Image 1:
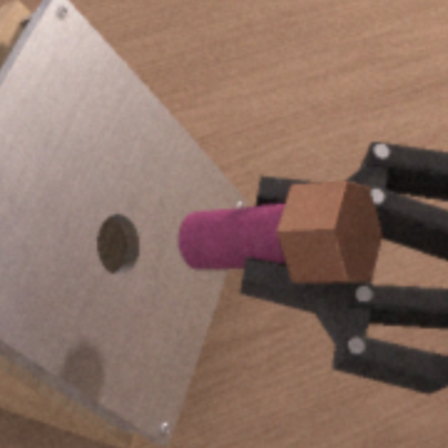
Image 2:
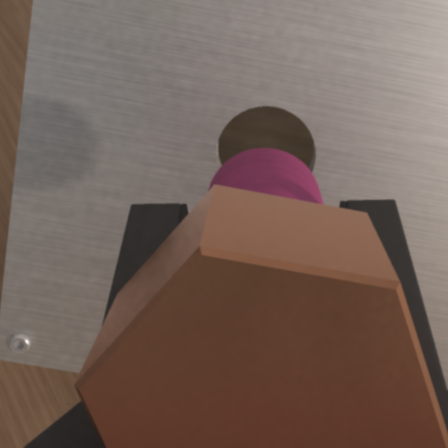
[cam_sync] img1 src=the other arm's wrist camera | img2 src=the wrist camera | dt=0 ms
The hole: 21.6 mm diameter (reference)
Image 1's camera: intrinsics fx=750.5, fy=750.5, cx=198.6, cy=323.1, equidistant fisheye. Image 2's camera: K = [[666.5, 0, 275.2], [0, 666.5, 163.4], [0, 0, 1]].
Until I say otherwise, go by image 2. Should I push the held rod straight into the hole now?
Yes. It's lined up and straight, so guide it straight in.
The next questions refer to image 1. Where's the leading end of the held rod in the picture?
[192, 241]
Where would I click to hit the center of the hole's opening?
[119, 244]
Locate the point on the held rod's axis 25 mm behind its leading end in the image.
[257, 237]
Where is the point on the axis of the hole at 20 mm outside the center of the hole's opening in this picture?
[162, 242]
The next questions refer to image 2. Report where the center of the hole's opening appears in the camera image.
[266, 155]
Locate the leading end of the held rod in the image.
[263, 199]
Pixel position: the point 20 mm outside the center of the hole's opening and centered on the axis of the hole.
[266, 181]
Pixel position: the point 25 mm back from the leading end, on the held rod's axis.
[264, 257]
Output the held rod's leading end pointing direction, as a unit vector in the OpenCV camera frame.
[-0.02, -0.25, 0.97]
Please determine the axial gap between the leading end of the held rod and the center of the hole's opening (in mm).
33.8 mm
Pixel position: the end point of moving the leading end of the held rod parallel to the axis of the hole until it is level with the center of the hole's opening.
[263, 151]
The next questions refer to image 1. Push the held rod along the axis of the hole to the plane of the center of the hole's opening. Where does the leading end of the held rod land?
[117, 245]
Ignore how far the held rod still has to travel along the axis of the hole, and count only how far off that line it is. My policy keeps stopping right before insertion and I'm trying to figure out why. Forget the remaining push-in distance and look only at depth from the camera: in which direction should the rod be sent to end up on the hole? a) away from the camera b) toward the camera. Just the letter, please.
a
